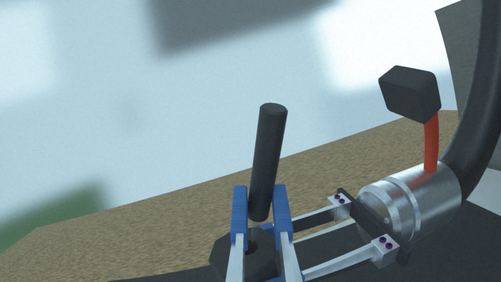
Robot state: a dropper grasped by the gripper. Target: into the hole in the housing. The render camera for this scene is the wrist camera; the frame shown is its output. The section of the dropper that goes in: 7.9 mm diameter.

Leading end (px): [252, 241]
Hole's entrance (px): [247, 247]
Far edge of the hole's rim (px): [245, 240]
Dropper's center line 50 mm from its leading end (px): [261, 187]
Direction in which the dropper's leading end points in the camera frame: [-0.10, 0.87, 0.48]
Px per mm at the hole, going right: 1.4
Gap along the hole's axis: 2.8 mm
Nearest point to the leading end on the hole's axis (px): [246, 244]
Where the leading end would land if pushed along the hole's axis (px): [253, 244]
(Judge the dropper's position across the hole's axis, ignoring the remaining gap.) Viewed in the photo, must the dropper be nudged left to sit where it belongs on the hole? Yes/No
Yes
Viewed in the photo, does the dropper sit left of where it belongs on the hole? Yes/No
No
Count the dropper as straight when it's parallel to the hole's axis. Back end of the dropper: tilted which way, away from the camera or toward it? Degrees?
Toward the camera, 9°
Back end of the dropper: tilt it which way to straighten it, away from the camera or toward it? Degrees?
Away from the camera, 9°
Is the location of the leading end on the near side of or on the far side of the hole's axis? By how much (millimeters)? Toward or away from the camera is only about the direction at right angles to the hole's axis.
Far side, 1.4 mm
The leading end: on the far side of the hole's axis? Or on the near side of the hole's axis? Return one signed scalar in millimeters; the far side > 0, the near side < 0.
1.4
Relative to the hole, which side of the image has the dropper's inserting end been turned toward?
Left
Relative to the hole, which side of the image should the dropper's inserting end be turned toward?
Right
